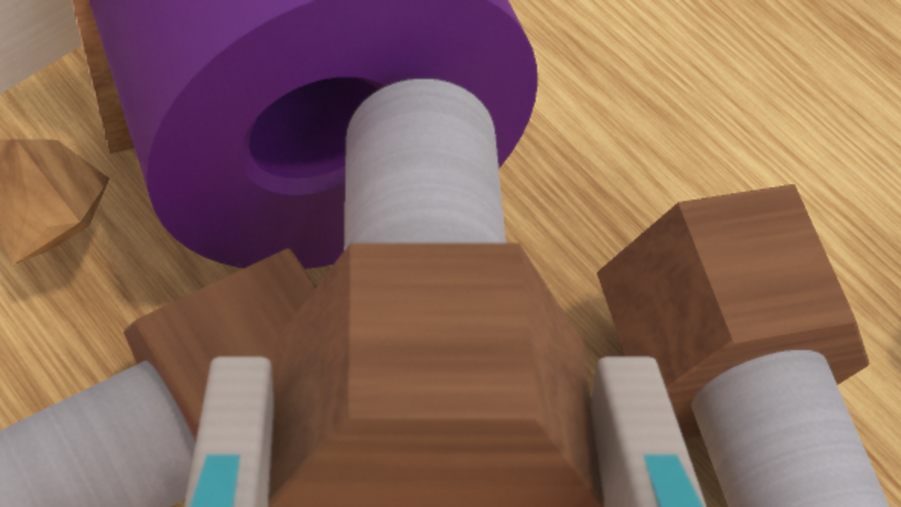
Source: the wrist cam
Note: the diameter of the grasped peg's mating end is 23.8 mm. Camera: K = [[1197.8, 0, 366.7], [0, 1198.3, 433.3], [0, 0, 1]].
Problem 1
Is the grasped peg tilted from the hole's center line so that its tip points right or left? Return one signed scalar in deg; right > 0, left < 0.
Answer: 14

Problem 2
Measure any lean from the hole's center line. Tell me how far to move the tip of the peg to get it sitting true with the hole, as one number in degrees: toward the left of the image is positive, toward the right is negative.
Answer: 14°

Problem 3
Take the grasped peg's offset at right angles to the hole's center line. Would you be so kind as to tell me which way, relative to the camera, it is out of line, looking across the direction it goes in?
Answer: Toward the camera

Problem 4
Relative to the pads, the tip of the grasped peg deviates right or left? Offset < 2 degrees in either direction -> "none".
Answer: none

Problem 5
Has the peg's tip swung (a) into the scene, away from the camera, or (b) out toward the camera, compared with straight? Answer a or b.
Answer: a

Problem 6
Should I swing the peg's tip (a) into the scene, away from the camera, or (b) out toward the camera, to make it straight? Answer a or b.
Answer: b
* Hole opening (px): (322, 139)
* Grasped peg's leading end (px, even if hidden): (420, 133)
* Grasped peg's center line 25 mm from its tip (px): (424, 241)
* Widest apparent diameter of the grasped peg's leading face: 123 px
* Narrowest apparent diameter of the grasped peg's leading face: 99 px
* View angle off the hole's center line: 52 degrees
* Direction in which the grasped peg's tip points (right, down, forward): [0.00, -0.79, 0.61]
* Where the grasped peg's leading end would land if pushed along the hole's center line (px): (404, 98)
